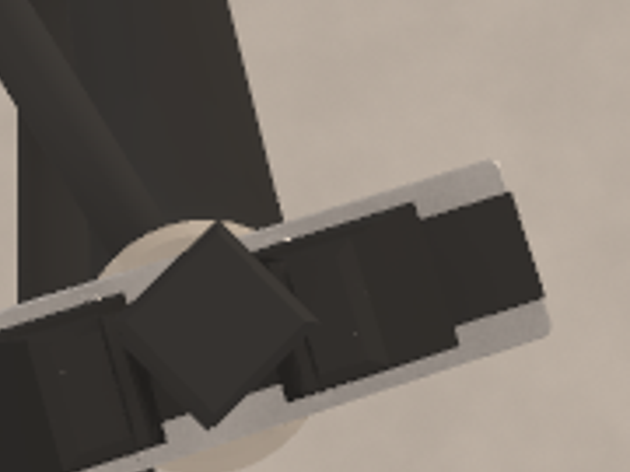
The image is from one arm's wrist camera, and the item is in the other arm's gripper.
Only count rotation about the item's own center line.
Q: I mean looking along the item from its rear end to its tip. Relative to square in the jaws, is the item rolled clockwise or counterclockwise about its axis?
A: Clockwise
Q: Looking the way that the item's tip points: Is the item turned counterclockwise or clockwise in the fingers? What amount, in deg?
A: Clockwise, 27°
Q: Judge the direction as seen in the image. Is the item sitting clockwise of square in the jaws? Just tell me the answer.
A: No
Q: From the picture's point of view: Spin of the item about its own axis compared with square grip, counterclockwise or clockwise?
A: Counterclockwise
